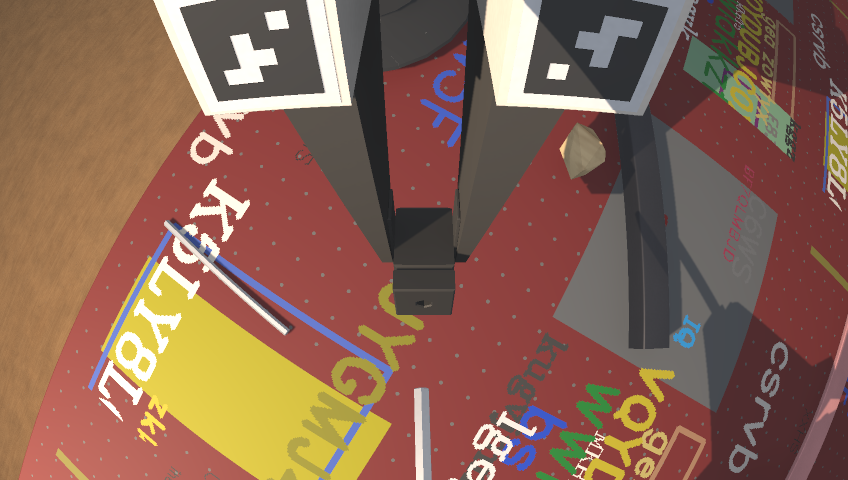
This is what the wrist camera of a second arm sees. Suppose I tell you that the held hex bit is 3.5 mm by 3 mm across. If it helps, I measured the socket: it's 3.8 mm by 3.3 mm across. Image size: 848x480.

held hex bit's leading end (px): (421, 388)
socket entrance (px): (424, 304)
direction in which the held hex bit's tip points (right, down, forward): [-0.03, -0.84, 0.54]
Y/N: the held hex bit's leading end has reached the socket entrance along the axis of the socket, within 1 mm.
no
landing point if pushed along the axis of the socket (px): (421, 297)
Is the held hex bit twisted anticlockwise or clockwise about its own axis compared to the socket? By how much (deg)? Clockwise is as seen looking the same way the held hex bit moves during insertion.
Hard to tell from this view: somewhere between 17 deg clockwise and 11 deg anticlockwise. A closer look or another angle would help.
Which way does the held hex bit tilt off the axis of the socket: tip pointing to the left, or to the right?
left
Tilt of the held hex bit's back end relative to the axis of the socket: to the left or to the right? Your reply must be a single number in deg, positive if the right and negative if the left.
2
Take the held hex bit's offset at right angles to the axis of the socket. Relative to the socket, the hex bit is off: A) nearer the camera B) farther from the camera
A
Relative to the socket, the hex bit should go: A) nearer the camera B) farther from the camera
B
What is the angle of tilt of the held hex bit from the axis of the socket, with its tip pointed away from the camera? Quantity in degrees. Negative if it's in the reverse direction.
0
